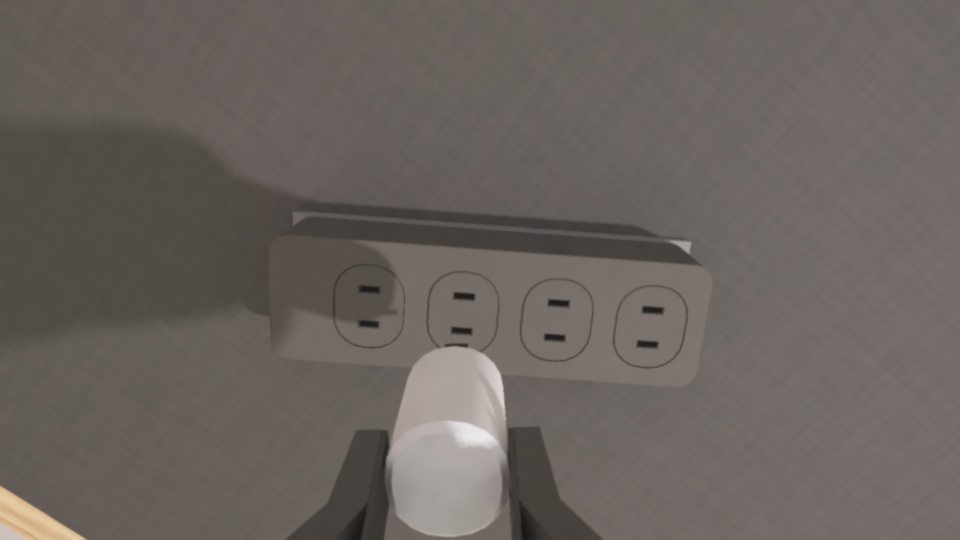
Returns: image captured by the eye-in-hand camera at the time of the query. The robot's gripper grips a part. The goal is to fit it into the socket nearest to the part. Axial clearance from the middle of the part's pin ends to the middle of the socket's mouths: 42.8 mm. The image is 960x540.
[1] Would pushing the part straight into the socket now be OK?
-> No. Roll the part 5° clockwise, as seen from its tail end. Then guide it straight in.

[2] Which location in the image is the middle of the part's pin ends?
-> [457, 366]

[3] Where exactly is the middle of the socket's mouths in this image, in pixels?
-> [462, 313]

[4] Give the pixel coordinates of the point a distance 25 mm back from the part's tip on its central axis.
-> [453, 408]

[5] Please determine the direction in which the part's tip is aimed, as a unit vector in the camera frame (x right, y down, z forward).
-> [0.00, -0.25, 0.97]

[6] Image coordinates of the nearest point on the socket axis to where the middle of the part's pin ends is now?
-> [456, 366]

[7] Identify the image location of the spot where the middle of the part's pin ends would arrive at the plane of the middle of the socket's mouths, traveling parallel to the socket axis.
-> [463, 313]
